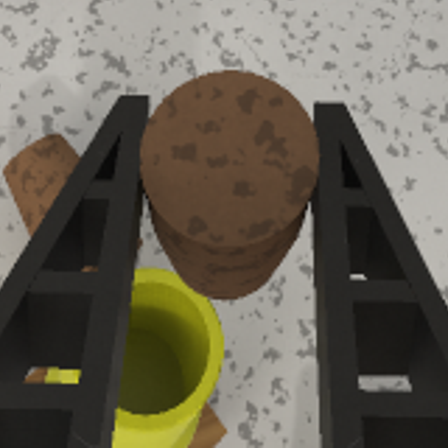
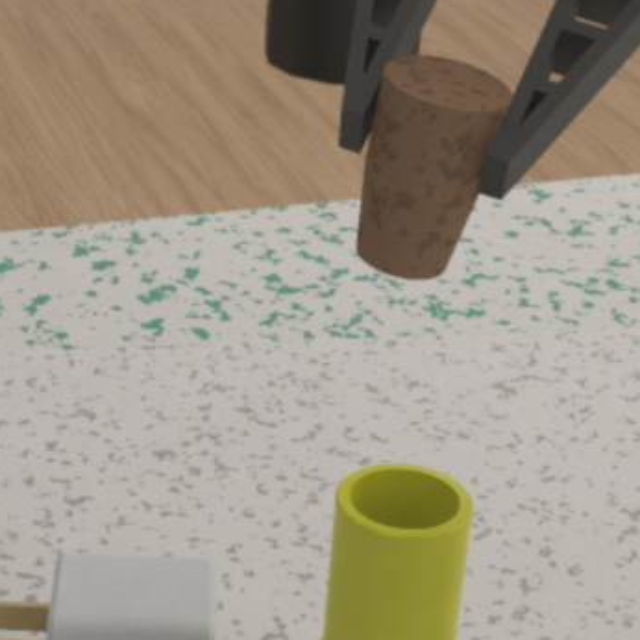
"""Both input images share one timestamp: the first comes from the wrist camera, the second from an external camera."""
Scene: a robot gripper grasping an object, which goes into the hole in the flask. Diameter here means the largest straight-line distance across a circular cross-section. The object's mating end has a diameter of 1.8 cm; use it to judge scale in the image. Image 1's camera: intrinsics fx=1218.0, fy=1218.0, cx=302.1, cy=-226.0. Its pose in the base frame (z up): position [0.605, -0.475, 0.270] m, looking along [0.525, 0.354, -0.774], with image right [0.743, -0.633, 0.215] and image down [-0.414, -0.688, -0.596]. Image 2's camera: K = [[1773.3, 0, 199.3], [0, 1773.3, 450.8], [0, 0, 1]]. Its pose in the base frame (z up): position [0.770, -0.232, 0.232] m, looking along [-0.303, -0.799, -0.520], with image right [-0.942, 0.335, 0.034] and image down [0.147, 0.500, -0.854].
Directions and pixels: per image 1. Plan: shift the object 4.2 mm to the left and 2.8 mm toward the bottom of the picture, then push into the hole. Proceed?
No. Swing the object's top 9° to the right, pivoting on its tip. Then make that move, and slide it straight in.
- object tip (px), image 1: (226, 239)
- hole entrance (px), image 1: (148, 346)
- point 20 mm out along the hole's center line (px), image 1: (165, 313)
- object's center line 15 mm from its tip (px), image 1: (228, 199)
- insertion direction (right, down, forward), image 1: [-0.21, 0.60, 0.77]
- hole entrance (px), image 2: (404, 498)
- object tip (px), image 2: (401, 256)
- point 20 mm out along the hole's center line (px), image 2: (416, 394)
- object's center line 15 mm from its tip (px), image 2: (424, 168)
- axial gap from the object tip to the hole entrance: 45.0 mm
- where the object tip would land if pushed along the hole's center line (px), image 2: (376, 501)
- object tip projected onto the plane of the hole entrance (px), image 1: (177, 327)

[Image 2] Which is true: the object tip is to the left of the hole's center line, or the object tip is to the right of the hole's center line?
left

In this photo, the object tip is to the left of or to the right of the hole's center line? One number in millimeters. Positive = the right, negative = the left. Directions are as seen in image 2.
-4.7
